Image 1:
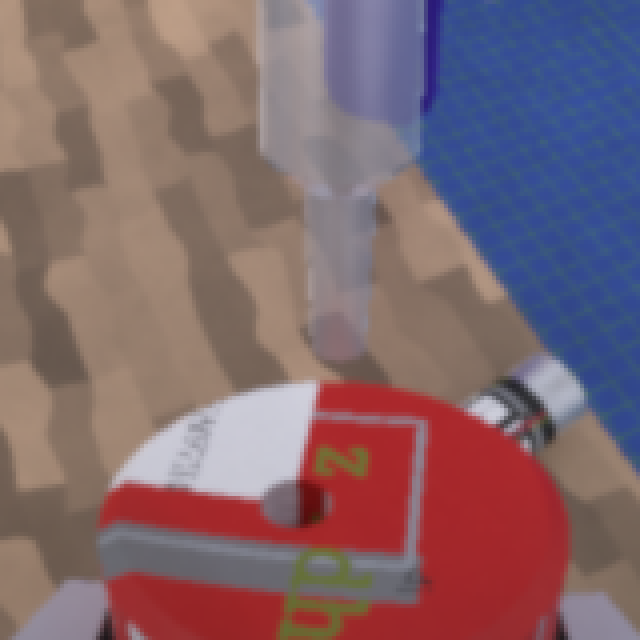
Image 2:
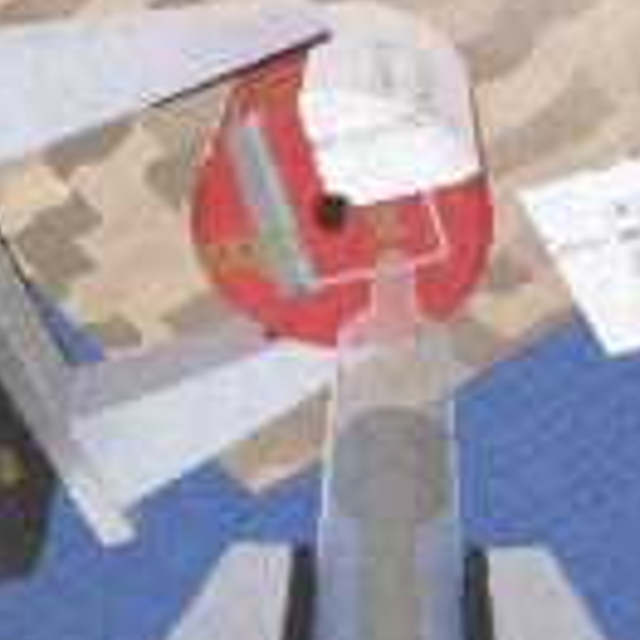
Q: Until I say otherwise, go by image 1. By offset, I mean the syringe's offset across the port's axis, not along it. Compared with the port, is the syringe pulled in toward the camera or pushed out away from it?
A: Pushed out
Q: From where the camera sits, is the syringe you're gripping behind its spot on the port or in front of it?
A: Behind
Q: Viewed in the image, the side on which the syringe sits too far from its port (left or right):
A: Right
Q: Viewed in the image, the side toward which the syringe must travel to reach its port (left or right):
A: Left
